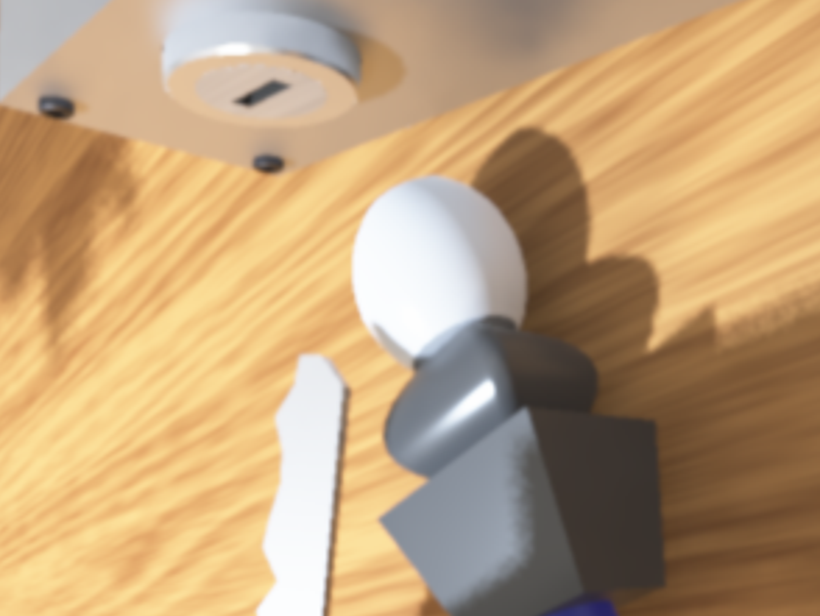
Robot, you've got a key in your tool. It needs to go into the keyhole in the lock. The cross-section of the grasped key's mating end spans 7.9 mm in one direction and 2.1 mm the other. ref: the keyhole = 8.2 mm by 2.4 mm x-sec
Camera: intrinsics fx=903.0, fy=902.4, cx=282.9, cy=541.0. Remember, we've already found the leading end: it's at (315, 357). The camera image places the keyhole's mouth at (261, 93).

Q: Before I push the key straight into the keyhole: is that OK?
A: No. Swing the key's tail end 2 deg right, pivoting on its leading end. Turn it 25 deg counterclockwise, as seen from its tail end. Shift the key 6.9 mm left and 5.0 mm away from the camera. Then guide it straight in.
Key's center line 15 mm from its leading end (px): (301, 503)
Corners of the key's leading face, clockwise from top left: (300, 355), (320, 355), (330, 358), (310, 358)
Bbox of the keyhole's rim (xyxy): [231, 78, 293, 107]
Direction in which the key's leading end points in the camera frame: [0.09, -0.99, -0.07]
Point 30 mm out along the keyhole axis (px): (248, 383)
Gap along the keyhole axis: 27.3 mm
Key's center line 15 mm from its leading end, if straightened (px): (307, 503)
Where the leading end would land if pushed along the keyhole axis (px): (330, 77)
